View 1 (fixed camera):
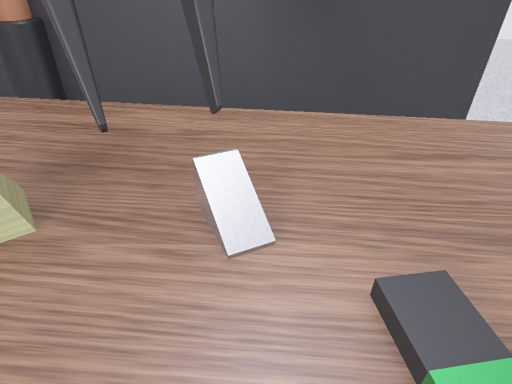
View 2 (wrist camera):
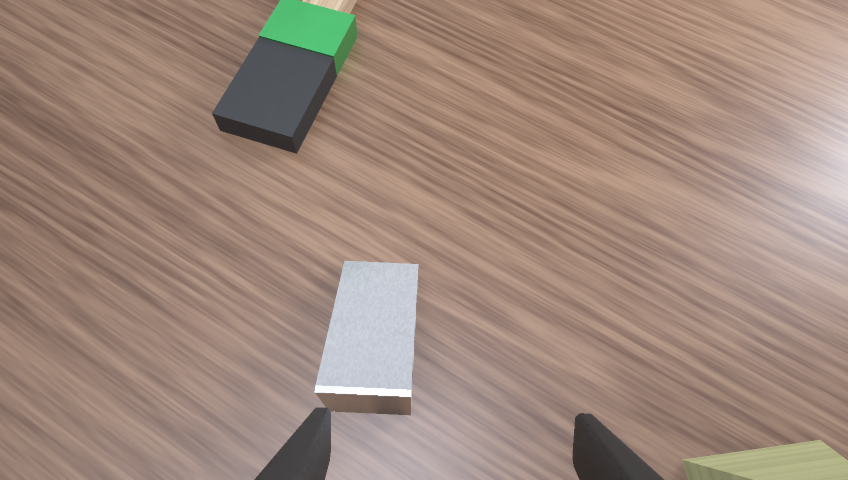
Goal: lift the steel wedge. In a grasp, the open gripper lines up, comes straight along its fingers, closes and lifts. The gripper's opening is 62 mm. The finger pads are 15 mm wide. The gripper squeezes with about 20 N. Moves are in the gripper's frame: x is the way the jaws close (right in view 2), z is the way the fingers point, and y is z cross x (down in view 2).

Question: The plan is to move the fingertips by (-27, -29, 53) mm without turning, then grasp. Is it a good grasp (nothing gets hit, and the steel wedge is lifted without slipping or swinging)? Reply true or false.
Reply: false
